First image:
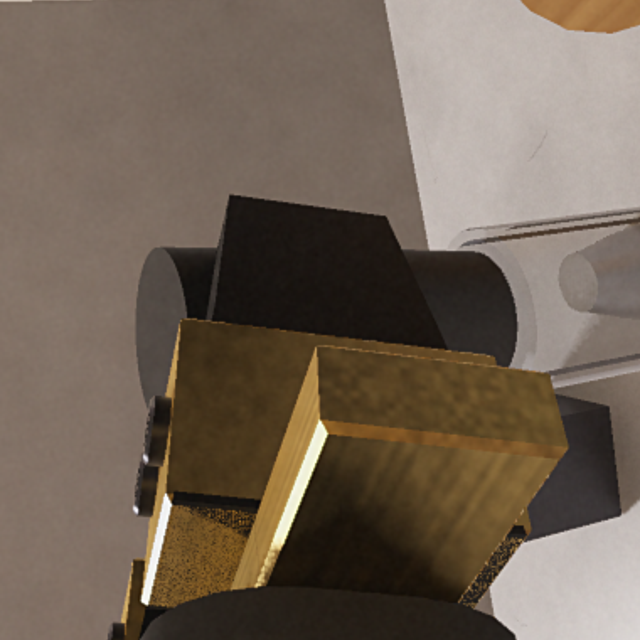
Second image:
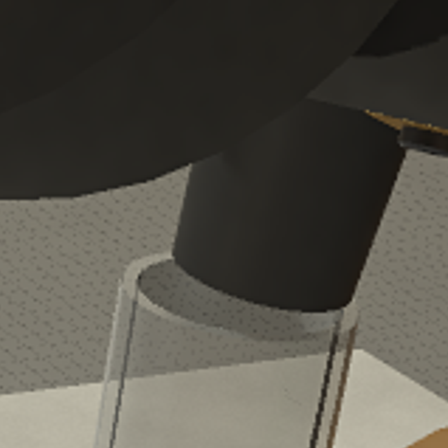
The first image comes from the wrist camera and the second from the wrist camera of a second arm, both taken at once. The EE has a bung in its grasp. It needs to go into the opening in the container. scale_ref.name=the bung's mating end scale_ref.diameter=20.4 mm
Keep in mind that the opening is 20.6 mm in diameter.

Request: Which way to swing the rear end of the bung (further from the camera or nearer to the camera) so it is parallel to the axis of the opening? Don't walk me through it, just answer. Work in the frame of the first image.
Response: further
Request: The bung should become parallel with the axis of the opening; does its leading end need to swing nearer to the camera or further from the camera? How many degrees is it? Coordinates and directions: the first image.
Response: nearer, 3 degrees
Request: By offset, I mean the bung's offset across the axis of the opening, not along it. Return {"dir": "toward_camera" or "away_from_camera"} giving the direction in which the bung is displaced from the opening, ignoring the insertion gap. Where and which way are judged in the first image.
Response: {"dir": "toward_camera"}
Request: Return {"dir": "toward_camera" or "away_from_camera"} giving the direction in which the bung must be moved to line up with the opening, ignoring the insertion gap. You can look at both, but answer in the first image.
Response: {"dir": "away_from_camera"}
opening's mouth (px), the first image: (483,312)
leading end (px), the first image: (475,318)
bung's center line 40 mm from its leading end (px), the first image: (196,336)
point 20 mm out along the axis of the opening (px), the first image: (356,333)
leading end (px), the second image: (262,273)
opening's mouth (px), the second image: (239,294)
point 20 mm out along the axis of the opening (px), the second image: (275,101)
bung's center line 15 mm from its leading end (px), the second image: (304,129)
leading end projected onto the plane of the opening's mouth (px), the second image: (255,307)
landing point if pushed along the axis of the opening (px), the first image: (497,314)
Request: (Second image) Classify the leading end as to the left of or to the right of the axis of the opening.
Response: right
